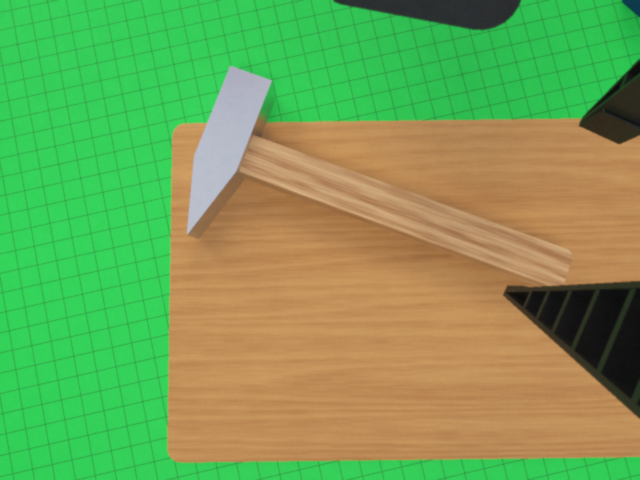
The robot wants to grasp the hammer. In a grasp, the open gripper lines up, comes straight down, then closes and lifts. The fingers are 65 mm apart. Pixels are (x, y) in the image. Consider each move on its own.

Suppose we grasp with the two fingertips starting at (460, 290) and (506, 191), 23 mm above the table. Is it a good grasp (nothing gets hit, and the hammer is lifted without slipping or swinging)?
No.

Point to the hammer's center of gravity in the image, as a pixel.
(249, 151)

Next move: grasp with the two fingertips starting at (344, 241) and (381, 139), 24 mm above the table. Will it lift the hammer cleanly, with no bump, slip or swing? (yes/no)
no
